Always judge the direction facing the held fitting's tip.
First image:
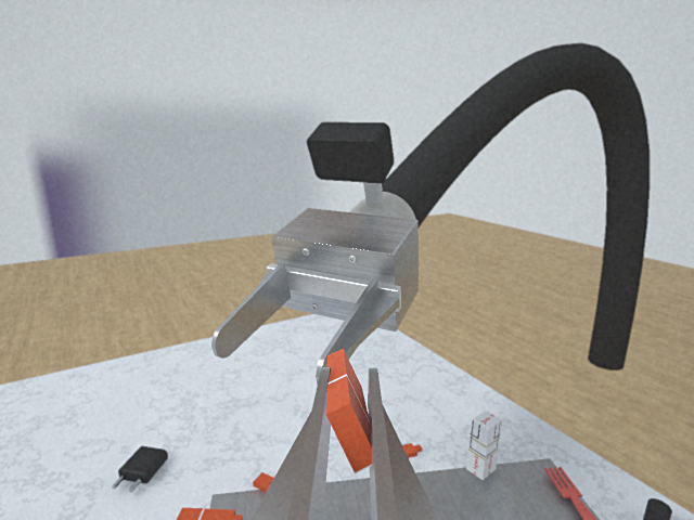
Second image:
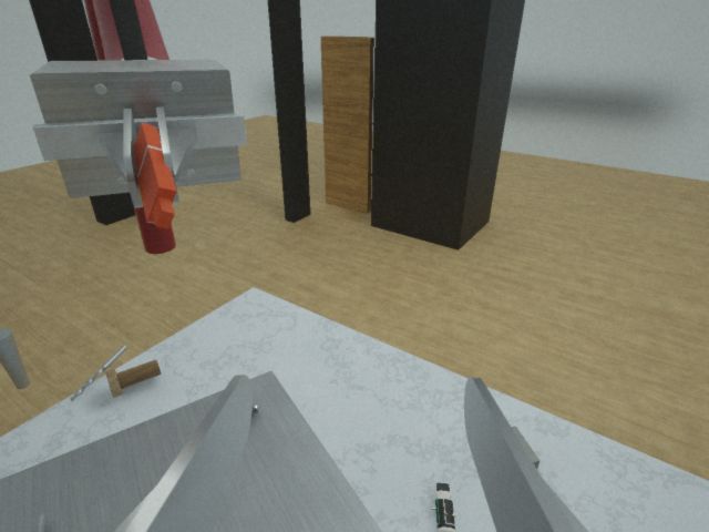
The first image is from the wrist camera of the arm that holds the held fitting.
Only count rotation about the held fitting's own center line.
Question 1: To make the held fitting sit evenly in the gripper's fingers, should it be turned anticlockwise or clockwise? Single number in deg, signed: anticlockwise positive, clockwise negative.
26
